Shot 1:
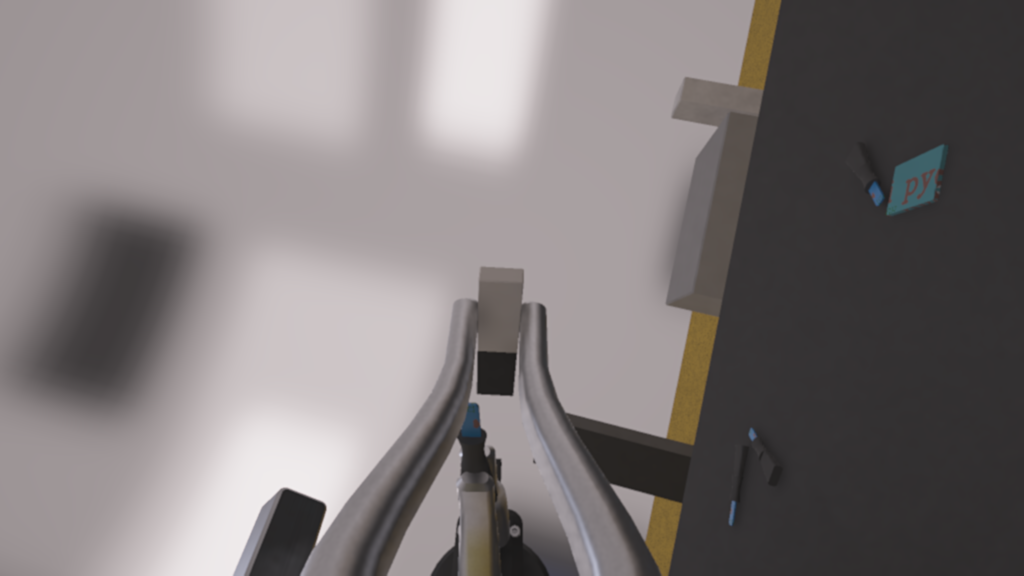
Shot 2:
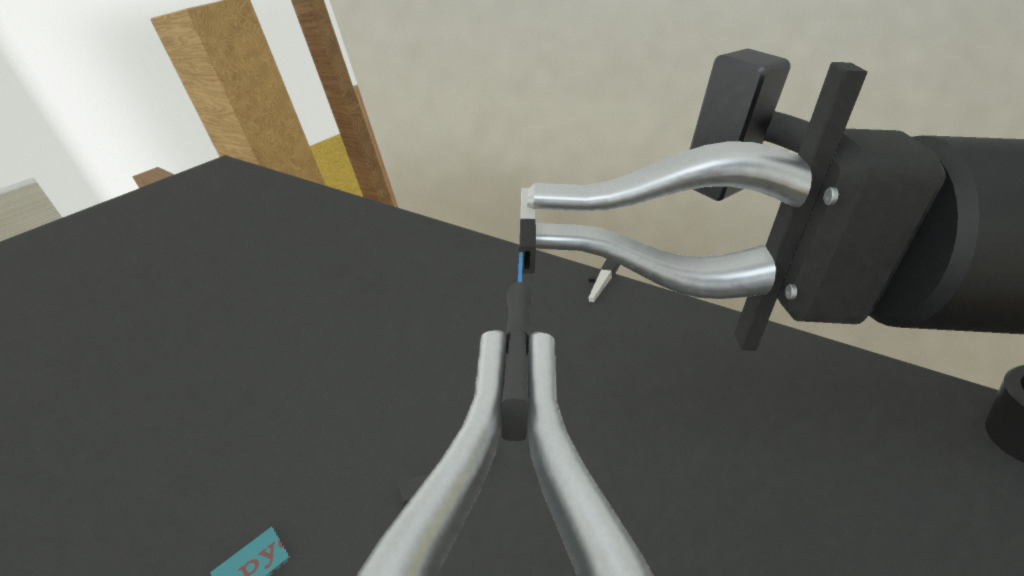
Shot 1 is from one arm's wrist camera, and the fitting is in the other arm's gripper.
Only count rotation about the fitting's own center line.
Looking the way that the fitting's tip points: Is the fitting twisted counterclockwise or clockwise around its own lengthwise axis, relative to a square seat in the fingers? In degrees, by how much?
0.0°
